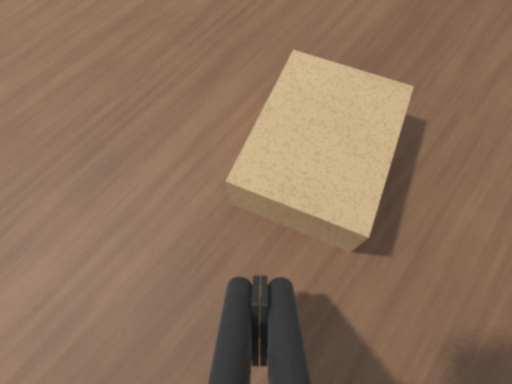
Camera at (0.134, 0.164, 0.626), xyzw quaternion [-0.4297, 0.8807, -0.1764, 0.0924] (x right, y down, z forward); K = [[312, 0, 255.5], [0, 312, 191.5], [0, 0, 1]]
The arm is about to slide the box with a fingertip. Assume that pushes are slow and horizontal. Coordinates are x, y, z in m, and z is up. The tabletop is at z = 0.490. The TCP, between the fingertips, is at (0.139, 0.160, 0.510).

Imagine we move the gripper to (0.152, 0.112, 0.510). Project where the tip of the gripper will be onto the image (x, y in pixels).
(334, 197)

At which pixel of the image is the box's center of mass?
(320, 146)

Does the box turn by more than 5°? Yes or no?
Yes
